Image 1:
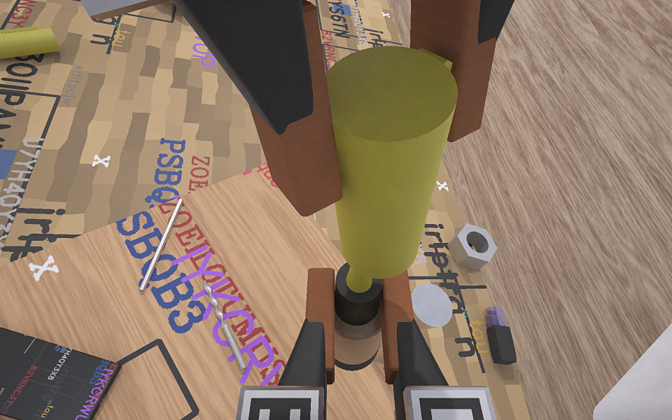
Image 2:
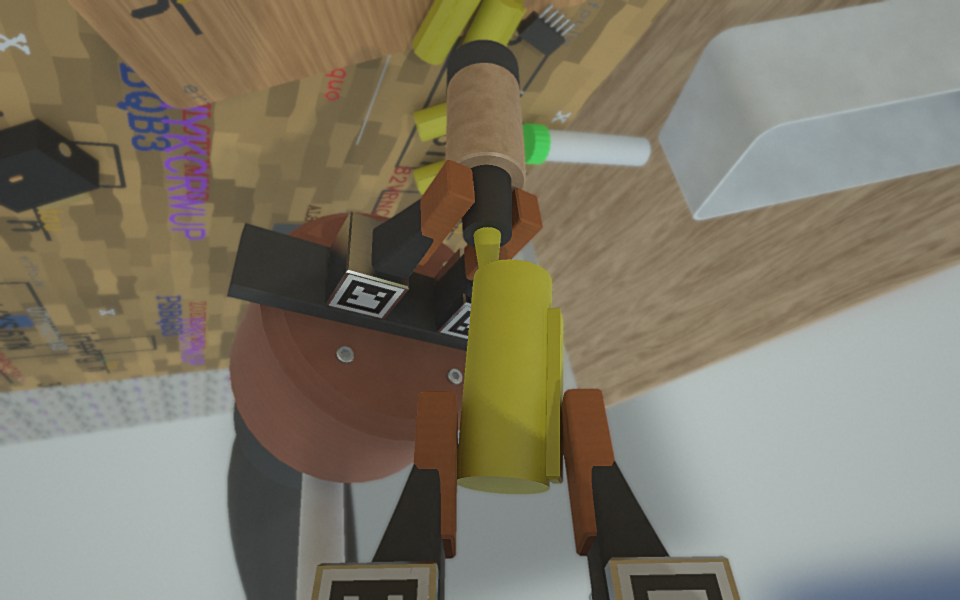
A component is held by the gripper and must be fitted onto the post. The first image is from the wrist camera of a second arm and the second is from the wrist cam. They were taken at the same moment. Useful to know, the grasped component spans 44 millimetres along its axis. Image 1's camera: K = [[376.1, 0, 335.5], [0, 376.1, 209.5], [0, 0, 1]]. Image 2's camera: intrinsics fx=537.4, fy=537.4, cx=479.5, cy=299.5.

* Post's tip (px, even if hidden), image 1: (361, 261)
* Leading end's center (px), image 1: (379, 242)
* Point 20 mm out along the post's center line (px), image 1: (367, 213)
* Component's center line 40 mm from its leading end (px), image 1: (385, 114)
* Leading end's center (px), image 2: (512, 280)
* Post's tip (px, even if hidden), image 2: (488, 274)
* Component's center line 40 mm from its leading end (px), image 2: (503, 461)
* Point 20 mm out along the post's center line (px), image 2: (490, 355)
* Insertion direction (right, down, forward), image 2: [-0.02, -0.88, 0.48]
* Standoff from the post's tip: 2.2 mm
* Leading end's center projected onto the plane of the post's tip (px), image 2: (512, 271)
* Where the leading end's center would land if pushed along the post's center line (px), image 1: (378, 247)

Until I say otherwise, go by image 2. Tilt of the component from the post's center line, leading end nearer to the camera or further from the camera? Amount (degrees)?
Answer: 0°

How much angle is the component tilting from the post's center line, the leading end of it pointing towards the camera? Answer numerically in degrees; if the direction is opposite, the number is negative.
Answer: 0

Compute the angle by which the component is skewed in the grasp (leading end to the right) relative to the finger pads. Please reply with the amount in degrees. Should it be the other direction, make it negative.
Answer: 5

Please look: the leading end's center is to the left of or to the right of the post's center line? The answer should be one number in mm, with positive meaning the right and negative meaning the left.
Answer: 5.4

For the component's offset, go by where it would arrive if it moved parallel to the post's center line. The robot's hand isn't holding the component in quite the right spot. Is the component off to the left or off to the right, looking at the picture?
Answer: It's off to the right.

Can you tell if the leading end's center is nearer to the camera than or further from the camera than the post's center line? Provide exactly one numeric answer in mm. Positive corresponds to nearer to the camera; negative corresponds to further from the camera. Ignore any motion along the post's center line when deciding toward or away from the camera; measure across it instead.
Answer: 0.7

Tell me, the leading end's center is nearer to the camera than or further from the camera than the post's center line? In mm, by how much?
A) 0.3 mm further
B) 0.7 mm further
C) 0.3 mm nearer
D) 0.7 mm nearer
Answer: D
